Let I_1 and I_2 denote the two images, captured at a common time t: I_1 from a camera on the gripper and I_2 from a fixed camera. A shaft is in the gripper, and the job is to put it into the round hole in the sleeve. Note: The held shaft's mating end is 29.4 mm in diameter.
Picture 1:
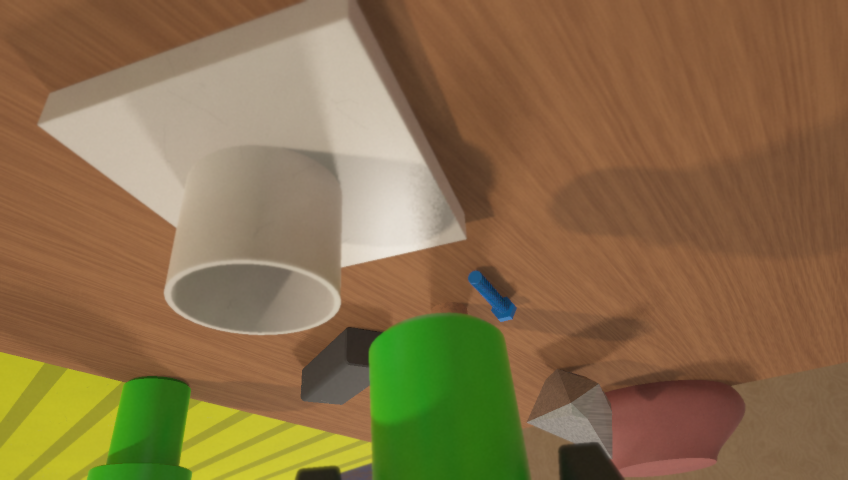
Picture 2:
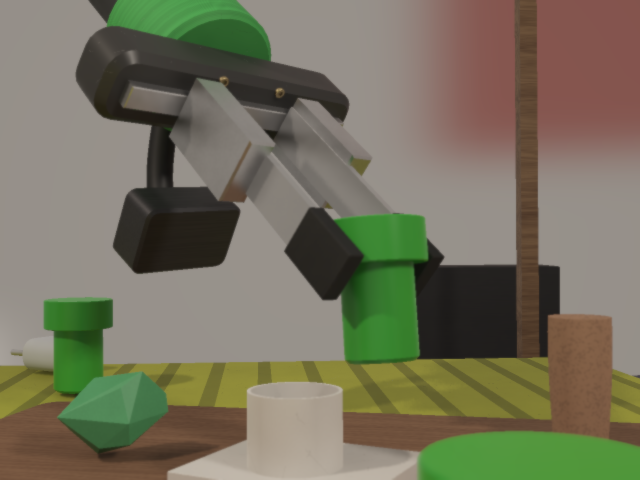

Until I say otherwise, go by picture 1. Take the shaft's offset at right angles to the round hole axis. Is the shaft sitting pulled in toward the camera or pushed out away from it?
Pushed out away from the camera, 5 mm.
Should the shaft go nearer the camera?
Yes
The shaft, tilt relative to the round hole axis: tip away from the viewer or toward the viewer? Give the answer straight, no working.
Away
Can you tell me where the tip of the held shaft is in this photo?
(436, 343)
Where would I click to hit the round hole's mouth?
(255, 302)
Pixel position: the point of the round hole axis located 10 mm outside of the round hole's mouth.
(250, 347)
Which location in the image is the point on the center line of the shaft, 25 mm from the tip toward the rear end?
(449, 461)
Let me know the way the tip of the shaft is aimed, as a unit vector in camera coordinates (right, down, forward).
[-0.08, -0.79, 0.61]
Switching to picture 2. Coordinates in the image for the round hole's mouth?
(294, 390)
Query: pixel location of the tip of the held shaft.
(382, 361)
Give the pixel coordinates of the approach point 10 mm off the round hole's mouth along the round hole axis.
(294, 362)
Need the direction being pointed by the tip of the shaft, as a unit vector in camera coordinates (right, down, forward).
[0.06, 0.99, -0.10]
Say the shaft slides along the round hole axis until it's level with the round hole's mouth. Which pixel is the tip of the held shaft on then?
(382, 380)
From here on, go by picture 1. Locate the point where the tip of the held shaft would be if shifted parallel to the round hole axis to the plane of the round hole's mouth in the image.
(434, 311)
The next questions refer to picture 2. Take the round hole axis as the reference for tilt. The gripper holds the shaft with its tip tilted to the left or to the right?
The tip is tilted to the right.
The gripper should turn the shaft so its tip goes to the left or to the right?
So the tip goes to the left.
